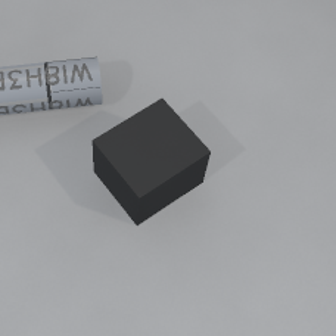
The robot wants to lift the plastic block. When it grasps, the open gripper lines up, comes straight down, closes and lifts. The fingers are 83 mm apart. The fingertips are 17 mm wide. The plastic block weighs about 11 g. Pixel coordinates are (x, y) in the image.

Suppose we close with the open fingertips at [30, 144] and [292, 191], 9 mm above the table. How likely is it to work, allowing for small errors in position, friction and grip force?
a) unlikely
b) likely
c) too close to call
b
